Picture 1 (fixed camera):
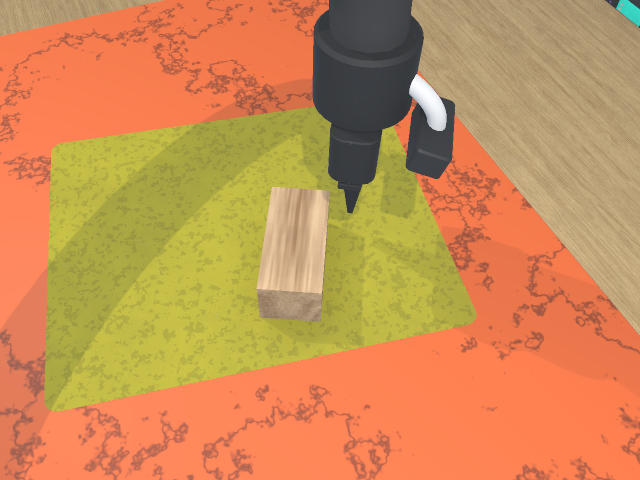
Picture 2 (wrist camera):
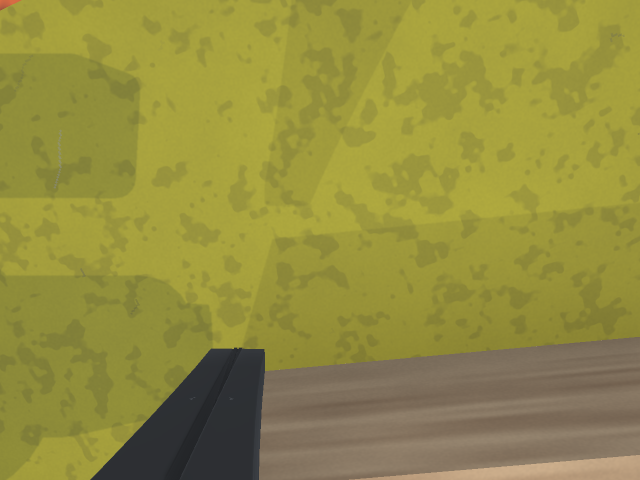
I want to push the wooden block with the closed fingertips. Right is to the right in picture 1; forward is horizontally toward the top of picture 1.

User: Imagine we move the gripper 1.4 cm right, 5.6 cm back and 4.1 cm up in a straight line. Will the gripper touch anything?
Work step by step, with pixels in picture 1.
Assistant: Path of the gripper's tip: [350, 209] to [372, 232]
Height above the table: 3.4 cm to 7.4 cm
Nothing is in the way.
Answer: No.
